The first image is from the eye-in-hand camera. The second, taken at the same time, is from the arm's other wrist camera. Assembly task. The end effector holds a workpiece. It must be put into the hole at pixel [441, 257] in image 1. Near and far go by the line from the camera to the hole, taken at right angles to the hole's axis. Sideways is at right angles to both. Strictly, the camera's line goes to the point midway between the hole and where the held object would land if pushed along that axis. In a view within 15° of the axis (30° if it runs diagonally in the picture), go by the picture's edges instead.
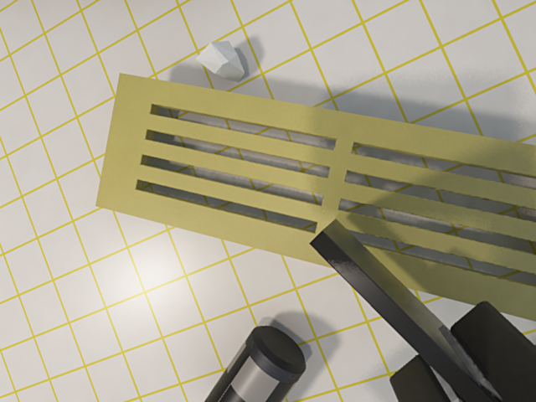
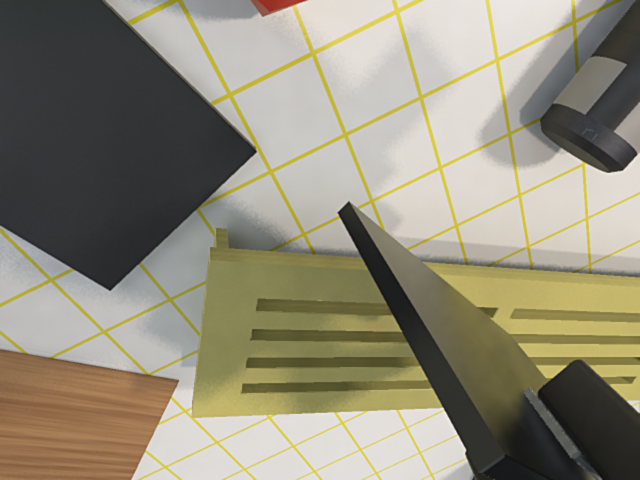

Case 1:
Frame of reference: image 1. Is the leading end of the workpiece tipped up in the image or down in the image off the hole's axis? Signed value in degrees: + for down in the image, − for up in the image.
2
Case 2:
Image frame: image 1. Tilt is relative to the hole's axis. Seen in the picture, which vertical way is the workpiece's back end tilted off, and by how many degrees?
Up, 2°
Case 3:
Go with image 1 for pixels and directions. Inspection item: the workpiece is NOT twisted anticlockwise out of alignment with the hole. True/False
True
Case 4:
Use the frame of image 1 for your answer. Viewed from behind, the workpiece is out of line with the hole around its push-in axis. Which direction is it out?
Clockwise
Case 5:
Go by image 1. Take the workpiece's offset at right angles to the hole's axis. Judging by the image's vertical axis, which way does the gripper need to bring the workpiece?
Up
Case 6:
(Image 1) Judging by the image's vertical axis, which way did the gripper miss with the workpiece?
Down
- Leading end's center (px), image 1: (414, 302)
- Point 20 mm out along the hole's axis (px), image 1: (459, 271)
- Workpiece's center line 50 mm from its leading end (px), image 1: (462, 379)
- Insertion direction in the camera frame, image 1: [0.21, -0.03, 0.98]
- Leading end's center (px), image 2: (437, 283)
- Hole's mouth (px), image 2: (386, 309)
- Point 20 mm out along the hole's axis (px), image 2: (417, 366)
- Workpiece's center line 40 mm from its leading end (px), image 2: (547, 432)
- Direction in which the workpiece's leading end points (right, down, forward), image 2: [-0.23, -0.53, 0.82]
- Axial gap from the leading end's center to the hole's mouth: 7 mm
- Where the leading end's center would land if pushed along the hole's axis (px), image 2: (424, 266)
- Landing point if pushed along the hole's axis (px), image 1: (410, 295)
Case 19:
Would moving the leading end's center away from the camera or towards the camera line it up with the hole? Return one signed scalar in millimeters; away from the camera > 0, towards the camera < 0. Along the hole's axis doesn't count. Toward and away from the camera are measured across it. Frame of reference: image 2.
6
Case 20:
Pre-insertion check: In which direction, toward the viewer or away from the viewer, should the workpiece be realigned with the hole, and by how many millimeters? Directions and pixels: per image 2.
Away from the viewer, 6 mm
